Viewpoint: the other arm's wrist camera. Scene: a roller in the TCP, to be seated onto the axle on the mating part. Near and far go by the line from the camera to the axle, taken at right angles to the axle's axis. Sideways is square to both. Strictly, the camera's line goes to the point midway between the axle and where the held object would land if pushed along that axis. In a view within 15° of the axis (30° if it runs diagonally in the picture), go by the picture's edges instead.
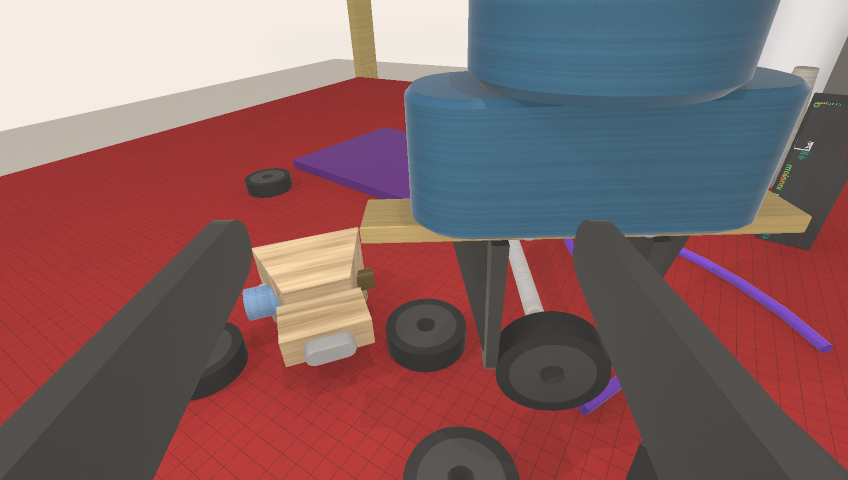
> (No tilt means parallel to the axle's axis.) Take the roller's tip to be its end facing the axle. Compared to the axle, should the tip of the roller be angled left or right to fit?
Left.
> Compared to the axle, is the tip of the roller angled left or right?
Right.
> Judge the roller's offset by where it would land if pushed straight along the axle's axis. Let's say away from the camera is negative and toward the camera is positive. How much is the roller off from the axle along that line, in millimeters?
+4 mm
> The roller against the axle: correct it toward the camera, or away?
away
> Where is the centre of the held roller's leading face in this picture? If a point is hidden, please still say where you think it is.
(547, 349)
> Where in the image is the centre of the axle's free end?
(535, 314)
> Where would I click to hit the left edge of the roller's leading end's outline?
(496, 358)
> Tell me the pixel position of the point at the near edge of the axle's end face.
(533, 309)
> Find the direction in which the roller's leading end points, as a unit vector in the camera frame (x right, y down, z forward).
[0.10, -0.53, 0.84]
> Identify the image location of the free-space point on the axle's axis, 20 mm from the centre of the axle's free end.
(545, 347)
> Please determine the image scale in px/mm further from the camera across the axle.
1.6
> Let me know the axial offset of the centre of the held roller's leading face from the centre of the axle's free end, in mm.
25 mm
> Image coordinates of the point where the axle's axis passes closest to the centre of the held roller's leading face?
(548, 355)
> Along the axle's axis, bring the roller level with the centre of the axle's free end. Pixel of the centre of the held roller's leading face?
(534, 308)
